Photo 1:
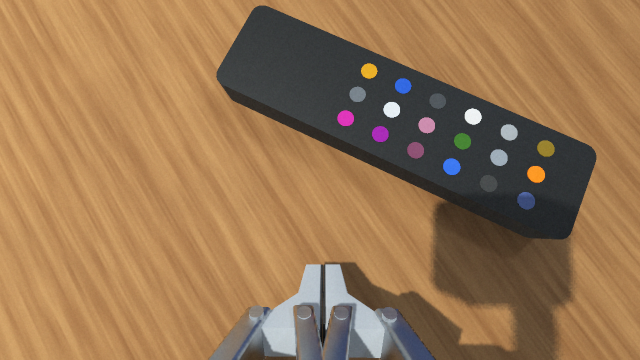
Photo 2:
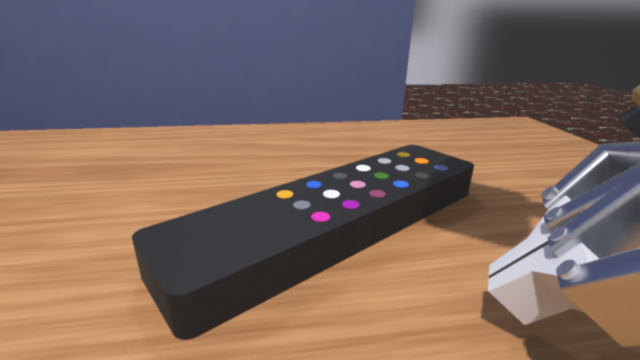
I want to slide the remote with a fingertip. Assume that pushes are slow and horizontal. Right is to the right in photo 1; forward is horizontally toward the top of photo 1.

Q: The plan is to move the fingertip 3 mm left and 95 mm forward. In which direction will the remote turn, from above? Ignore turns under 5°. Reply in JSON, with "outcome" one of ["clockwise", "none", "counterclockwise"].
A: {"outcome": "clockwise"}

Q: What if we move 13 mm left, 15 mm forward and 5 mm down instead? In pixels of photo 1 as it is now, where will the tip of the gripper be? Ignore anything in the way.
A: (291, 240)

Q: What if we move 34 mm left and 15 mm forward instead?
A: (241, 240)

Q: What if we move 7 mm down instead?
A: (323, 275)

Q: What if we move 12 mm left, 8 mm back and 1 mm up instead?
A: (291, 298)
